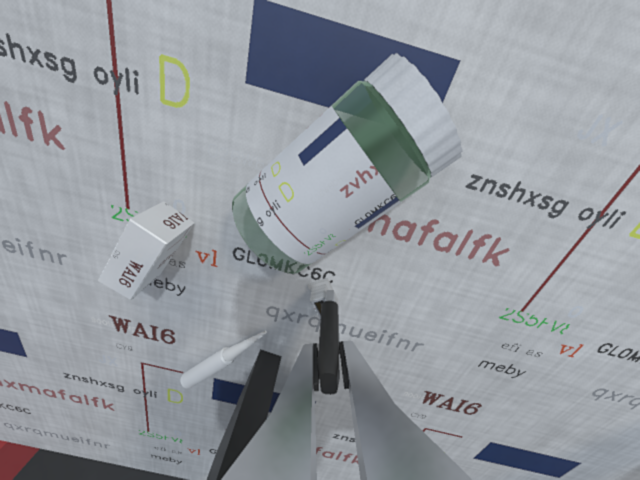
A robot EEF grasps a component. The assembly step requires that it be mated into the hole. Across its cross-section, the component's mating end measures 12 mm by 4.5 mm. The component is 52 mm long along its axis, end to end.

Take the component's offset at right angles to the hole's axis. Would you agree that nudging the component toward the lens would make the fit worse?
Yes
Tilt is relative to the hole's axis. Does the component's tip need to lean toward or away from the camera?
It needs to lean away from the camera.
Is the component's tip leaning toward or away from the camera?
It's leaning toward the camera.
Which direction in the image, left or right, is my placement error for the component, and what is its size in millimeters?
Right, 4 mm
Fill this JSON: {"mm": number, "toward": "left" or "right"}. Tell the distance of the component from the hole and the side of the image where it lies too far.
{"mm": 4, "toward": "right"}
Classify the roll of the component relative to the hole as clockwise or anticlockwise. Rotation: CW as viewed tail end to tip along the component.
clockwise
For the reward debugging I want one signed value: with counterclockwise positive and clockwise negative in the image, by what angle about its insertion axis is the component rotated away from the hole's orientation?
-19°
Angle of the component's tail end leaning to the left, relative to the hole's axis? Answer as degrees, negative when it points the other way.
-1
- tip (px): (330, 297)
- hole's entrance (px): (322, 309)
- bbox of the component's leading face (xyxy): [326, 289, 335, 305]
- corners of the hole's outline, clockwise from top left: (314, 303), (322, 300), (330, 315), (322, 318)
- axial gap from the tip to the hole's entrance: 2 mm
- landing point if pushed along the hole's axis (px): (330, 296)
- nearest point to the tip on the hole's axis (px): (322, 311)
